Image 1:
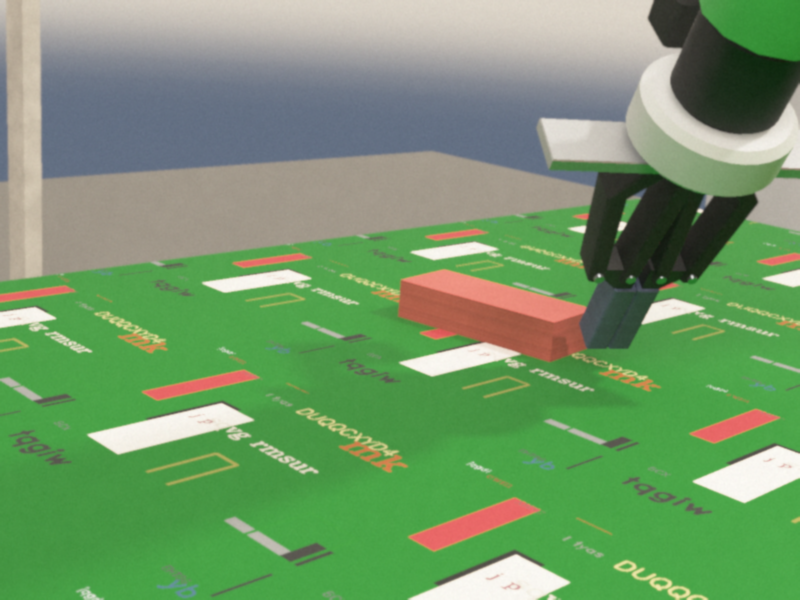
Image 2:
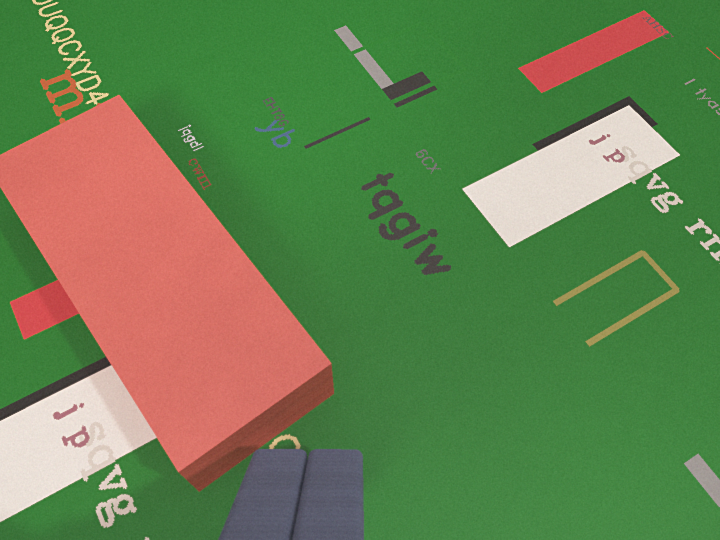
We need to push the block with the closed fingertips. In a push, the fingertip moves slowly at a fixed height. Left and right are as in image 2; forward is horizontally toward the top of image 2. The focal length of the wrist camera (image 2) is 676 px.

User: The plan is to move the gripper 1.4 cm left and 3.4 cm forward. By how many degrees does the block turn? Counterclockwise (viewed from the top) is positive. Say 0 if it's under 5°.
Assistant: 7
